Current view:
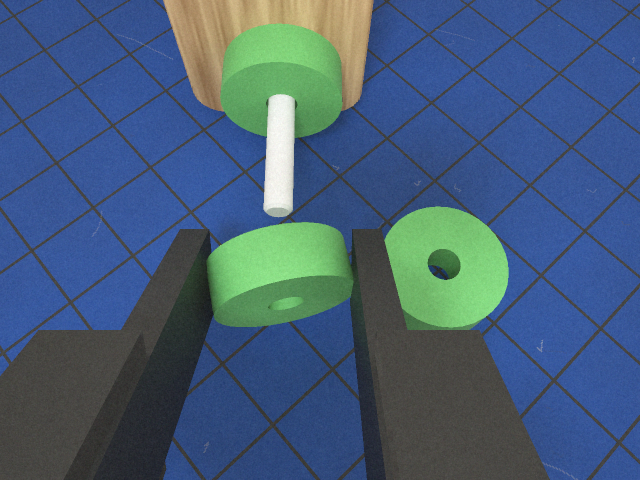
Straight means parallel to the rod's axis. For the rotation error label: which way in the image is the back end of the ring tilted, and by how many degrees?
Right, 13°

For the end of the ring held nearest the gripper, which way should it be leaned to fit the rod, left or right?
left

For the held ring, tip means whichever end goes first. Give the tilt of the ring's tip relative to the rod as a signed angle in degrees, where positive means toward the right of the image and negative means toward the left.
-13°

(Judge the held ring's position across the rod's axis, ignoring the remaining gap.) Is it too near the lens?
Yes

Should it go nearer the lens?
No

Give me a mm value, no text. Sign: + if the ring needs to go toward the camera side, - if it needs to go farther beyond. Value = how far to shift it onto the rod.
-1.3
